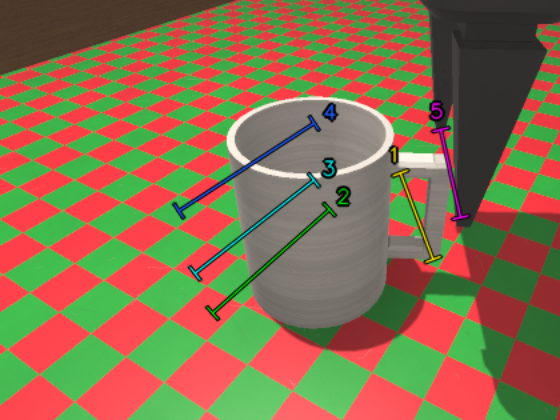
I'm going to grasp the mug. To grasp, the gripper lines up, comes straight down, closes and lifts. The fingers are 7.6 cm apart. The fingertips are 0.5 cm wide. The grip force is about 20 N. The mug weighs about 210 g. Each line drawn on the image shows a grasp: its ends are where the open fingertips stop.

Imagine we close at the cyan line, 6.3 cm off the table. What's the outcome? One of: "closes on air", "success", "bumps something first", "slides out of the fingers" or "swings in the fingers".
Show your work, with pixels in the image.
Open fingertips: (194, 273) and (313, 180)
Way in: clear.
The fingers overlap it by 2.8 cm from their tips.
Width at the pads: 0.3 cm
Once gripped, the pads press on it head-on.
Weight: about 210 g
Center of mass: (327, 220), 4.0 cm horizontally from the middle of where it's gripped
The pads can hold that.
Answer: success
